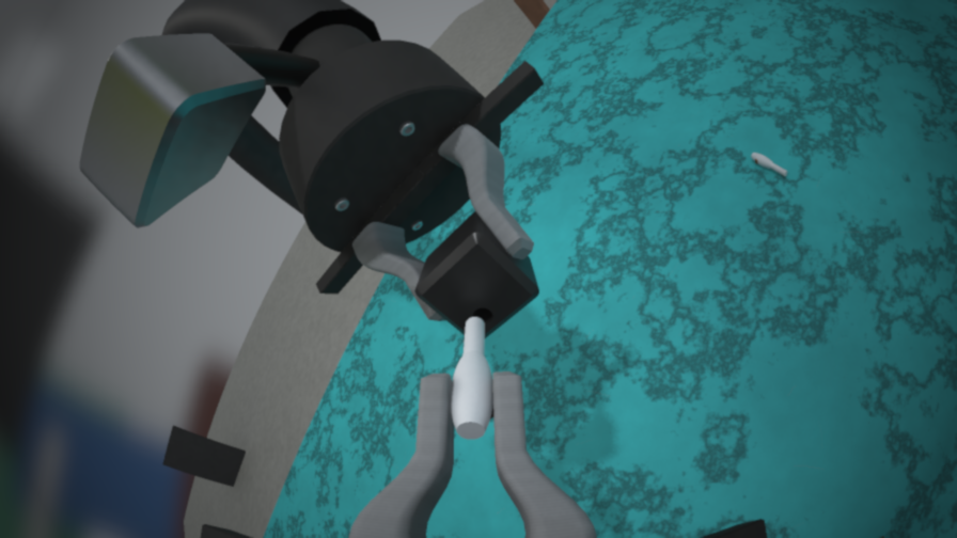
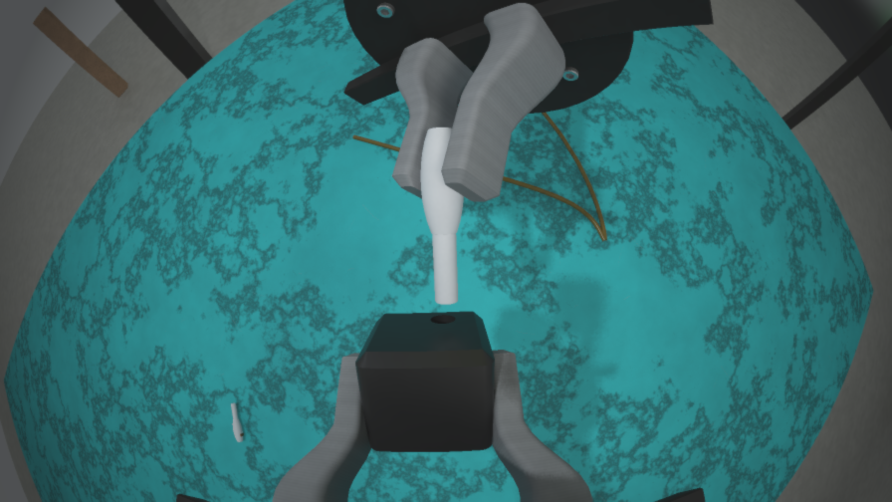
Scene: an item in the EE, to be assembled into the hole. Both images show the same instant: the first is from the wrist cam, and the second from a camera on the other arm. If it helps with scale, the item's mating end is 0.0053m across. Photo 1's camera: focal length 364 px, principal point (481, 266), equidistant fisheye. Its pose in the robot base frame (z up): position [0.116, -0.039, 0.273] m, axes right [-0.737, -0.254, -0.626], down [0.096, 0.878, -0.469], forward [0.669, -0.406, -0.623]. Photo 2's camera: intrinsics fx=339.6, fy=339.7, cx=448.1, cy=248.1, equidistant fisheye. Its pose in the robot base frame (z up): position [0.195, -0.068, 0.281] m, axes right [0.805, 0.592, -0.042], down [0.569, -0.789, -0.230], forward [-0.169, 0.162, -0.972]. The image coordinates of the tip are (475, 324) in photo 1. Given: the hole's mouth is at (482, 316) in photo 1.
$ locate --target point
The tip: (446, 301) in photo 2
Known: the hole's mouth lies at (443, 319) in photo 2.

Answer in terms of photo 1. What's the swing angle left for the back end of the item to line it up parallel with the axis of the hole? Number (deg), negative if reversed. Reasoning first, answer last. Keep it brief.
Tip at (475, 324)
30 mm back along its center line: (471, 399)
If it were straight, that would be at (471, 399)
The difference has a component of 0.0 px right
At about 4.62 px/mm, that's 0.0 / 4.62 = 0.0 mm
Its back end leans asin(0.0 / 30) = 0° that way
=> 0

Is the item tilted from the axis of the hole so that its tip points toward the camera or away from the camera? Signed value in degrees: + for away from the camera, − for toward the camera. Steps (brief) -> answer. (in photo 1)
If it were straight, the item would be seen about 34° from end-on
It's seen about 34° from end-on
Its back end leans 34 - 34 = 0°
=> 0

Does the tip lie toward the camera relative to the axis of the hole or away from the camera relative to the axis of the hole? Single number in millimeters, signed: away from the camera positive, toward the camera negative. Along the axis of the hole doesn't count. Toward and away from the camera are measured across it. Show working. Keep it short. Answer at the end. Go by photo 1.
Photo 1: tip at (475, 324), hole at (482, 316)
Photo 2: tip at (446, 301), hole at (443, 319)
Let g be the gap along the axis, d the offset away from photo 1's camera, and s the offset to the right in photo 1
s ≈ -2.2 mm
In photo 1 it looks 2.3 mm out along the axis: 0.53 g + 0.85 d + 0.02 s = 2.3
In photo 2 it looks 4.2 mm out along the axis: 0.94 g + 0.24 d + 0.26 s = 4.2
Solving: g = 5.2 mm, d = -0.5 mm
=> -0.5
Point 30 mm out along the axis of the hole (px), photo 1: (482, 385)
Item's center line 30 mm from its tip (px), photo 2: (441, 169)
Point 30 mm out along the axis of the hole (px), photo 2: (438, 193)
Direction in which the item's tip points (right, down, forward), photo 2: [0.03, 0.99, 0.15]
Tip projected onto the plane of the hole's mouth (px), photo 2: (447, 321)
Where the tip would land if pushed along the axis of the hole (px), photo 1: (475, 314)
